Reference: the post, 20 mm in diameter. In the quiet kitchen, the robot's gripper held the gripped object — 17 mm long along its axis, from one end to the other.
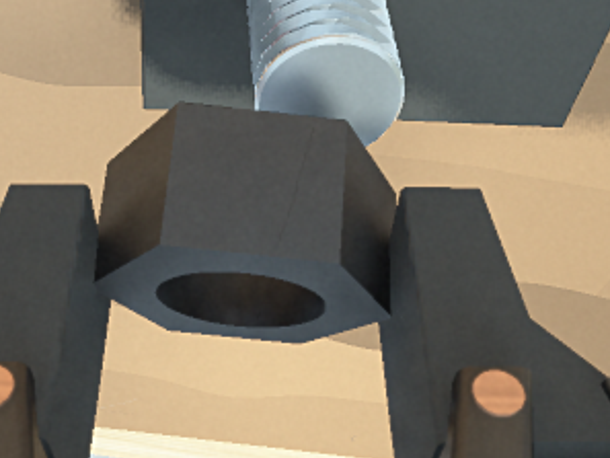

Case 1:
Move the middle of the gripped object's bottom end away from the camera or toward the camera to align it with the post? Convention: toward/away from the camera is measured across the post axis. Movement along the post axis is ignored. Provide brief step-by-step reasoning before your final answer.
Leading end at [252, 176], post at [329, 104]
Gap along the axis ≈ 7.6 mm
Pushed straight on, it lands at [250, 136]
Its miss has a component of 23.3 px away from the camera
Scale that way ≈ 6.02 px/mm
Offset = 23.3 / 6.02 = 3.9 mm
So: toward
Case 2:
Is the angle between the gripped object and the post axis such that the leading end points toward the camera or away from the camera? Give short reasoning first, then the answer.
If it were straight, the gripped object would be seen about 43° from end-on
It's seen about 63° from end-on
Its back end leans 63 - 43 = 20° away from the camera, so its leading end points toward the camera
So: toward
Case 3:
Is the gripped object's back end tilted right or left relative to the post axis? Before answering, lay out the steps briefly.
Leading end at [252, 176]
10 mm back along its center line: [245, 248]
If it were straight, that would be at [255, 233]
The difference has a component of 12.3 px left
At about 8.21 px/mm, that's 12.3 / 8.21 = 1.5 mm
Its back end leans asin(1.5 / 10) = 9° that way, so its leading end points right
So: left
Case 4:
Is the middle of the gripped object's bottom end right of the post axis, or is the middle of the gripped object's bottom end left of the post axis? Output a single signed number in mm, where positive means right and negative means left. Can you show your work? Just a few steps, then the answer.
Leading end at [252, 176], post at [329, 104]
Gap along the axis ≈ 7.6 mm
Pushed straight on, it lands at [250, 136]
Its miss has a component of 81.3 px left
Scale that way ≈ 7.68 px/mm
Offset = 81.3 / 7.68 = 10.6 mm
So: -10.6
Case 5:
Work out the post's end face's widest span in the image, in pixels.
143 px
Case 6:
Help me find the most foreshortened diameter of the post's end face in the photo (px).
112 px
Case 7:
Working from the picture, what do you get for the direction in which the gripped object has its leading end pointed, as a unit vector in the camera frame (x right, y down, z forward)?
[0.09, -0.95, 0.31]
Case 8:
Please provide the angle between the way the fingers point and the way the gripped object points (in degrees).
19°
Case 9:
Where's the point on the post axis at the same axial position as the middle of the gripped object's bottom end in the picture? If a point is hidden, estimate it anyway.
[335, 143]
